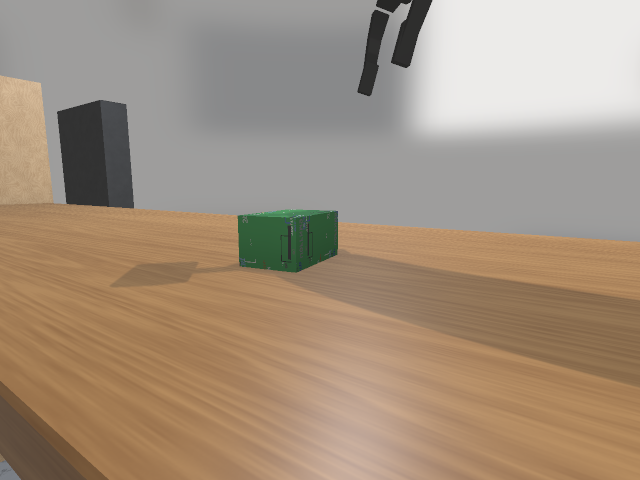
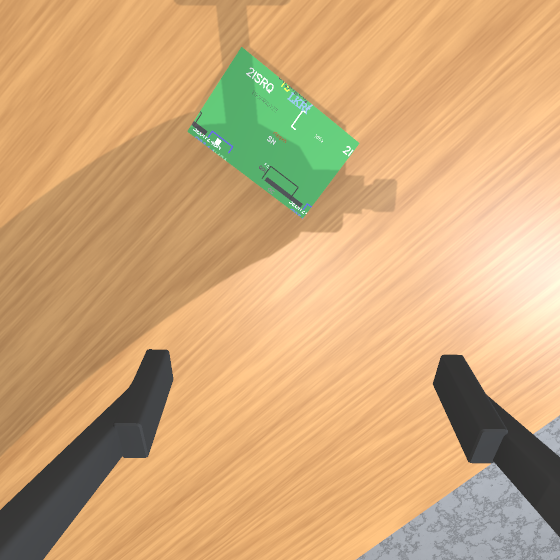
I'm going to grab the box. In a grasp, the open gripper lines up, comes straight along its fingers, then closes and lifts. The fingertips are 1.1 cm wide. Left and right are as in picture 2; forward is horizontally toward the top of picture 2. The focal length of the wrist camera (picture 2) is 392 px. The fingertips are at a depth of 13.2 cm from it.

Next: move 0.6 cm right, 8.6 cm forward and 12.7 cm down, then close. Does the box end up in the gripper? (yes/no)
no
